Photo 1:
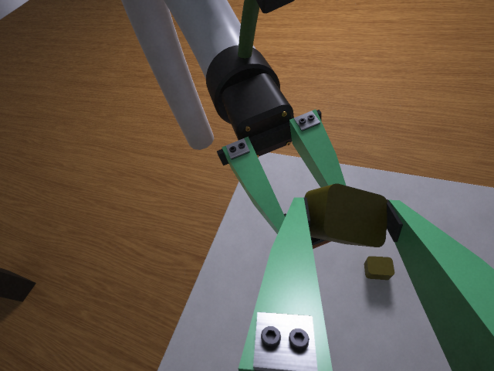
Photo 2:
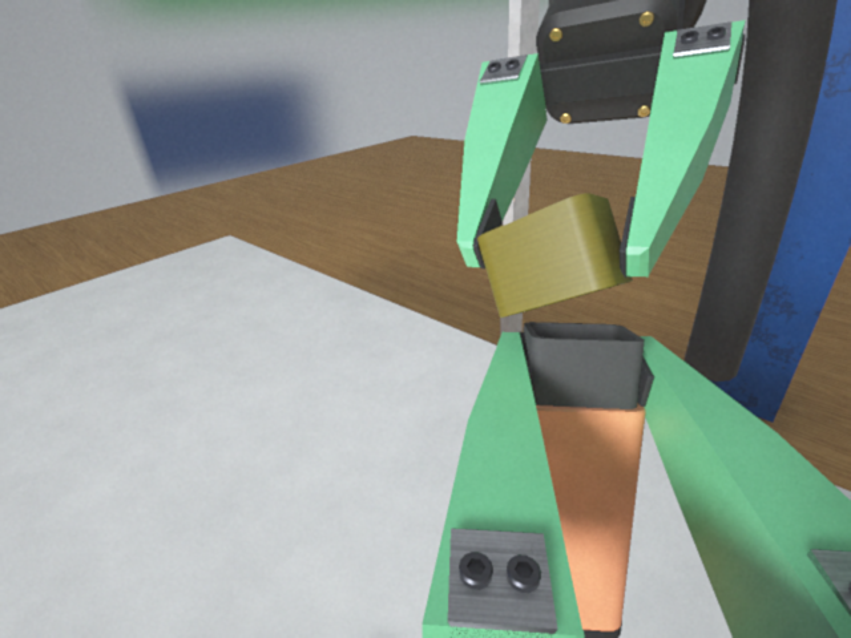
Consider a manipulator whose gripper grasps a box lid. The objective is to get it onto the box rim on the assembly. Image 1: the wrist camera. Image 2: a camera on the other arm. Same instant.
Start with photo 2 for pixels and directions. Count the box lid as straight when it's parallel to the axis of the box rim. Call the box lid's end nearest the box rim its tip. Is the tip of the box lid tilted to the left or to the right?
The tip is tilted to the right.

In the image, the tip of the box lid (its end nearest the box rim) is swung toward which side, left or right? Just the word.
right

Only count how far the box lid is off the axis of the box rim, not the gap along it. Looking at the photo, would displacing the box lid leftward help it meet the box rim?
No

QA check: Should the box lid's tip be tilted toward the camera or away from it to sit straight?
The tip should be tilted 9° away from the camera.
